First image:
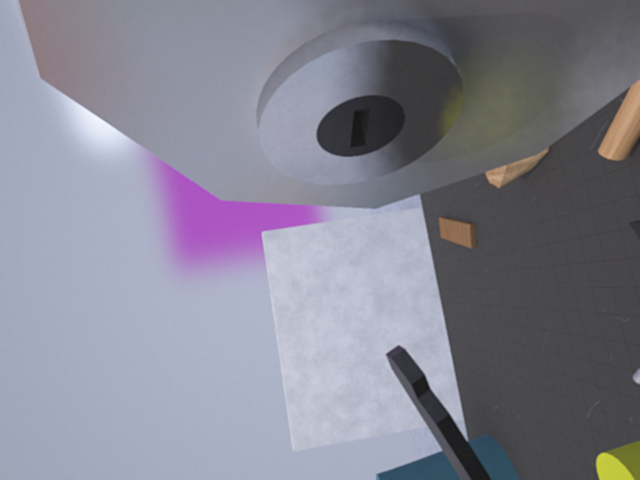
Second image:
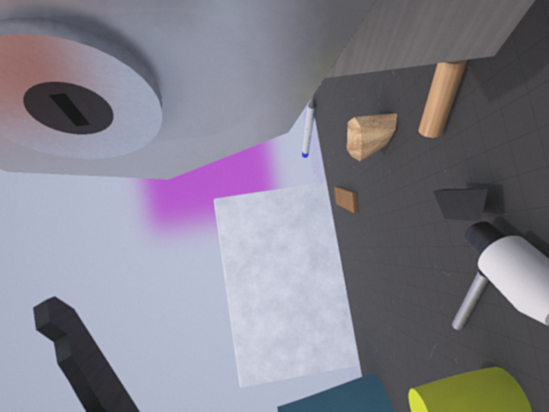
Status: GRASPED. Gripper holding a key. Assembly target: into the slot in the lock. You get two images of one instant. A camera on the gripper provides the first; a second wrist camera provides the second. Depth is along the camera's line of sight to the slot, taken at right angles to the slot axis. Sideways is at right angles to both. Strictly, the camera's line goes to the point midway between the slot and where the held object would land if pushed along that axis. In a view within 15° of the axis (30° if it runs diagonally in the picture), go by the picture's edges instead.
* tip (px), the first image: (395, 351)
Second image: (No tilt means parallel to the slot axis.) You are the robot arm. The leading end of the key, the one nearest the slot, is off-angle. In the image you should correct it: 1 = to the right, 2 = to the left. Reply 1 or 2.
1
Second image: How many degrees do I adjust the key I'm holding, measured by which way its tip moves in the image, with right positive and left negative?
32°
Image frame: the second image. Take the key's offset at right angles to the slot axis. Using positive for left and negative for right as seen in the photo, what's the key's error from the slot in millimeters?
+0.8 mm
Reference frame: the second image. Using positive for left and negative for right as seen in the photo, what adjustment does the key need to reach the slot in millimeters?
-0.8 mm
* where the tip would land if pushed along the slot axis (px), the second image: (64, 120)
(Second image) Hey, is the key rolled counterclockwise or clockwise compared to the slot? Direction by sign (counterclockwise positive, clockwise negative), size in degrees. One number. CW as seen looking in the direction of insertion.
0
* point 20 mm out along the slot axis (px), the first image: (391, 248)
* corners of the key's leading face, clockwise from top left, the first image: (385, 353), (398, 344), (405, 348), (391, 358)
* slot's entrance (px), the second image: (71, 110)
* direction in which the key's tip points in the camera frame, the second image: [-0.53, -0.85, -0.02]
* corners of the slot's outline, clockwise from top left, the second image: (48, 94), (65, 92), (90, 124), (76, 126)
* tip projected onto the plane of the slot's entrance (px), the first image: (344, 139)
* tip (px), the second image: (44, 301)
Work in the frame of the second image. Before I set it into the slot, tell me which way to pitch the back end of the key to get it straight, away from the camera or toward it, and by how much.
Toward the camera by 6°
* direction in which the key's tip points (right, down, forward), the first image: [-0.53, -0.85, -0.02]
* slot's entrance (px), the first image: (360, 129)
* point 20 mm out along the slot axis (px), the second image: (60, 213)
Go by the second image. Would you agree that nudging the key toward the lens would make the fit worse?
No
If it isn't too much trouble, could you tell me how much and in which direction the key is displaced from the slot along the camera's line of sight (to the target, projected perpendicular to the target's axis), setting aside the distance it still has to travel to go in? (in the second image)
3.0 mm away from the camera
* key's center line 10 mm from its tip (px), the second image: (81, 360)
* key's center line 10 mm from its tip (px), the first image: (437, 419)
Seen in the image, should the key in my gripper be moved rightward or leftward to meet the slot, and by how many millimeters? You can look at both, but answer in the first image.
Rightward, 2.7 mm
